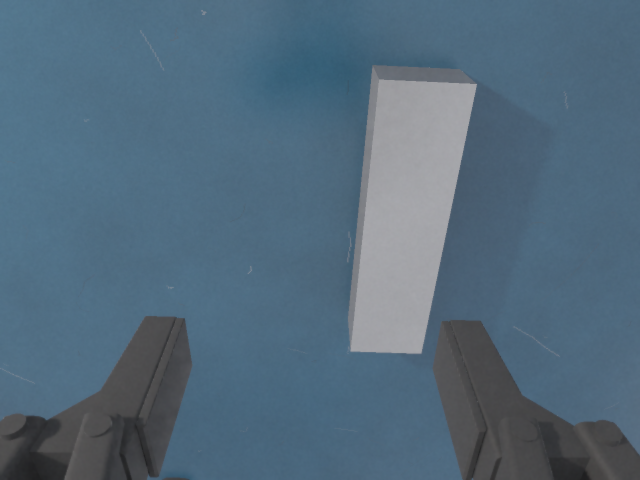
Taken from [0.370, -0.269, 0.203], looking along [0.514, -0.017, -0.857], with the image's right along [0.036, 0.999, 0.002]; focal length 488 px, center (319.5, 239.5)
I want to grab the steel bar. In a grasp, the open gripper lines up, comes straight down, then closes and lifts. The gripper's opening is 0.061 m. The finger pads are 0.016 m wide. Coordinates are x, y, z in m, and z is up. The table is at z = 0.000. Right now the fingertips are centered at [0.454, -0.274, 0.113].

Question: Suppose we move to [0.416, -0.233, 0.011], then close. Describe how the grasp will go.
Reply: It swings in the fingers, since they grip too far from its center of mass.
